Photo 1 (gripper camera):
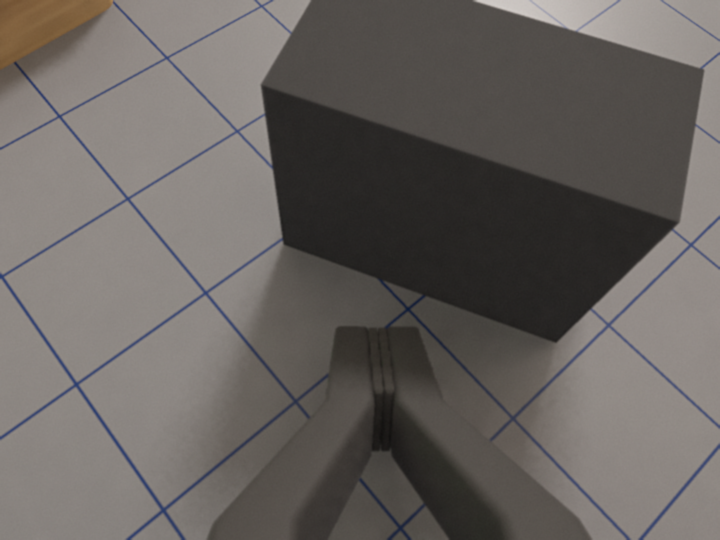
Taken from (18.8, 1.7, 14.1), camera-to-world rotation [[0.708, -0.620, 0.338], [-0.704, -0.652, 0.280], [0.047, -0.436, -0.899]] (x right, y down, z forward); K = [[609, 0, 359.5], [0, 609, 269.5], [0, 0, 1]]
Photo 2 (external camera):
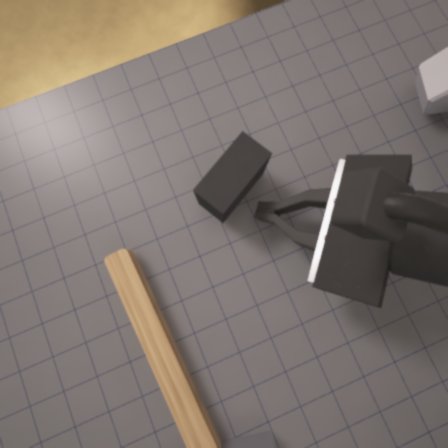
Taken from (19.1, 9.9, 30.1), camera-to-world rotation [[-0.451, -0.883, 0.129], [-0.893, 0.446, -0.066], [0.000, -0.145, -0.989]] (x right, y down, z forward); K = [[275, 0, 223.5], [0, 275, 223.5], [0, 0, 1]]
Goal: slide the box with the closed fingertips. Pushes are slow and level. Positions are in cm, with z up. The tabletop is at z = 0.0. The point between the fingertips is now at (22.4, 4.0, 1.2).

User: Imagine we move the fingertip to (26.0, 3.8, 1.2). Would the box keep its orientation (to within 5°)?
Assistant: No

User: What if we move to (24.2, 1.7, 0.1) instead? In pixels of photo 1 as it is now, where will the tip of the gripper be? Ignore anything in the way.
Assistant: (493, 382)

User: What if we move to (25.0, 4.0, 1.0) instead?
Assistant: (451, 285)

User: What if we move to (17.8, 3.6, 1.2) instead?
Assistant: (220, 527)
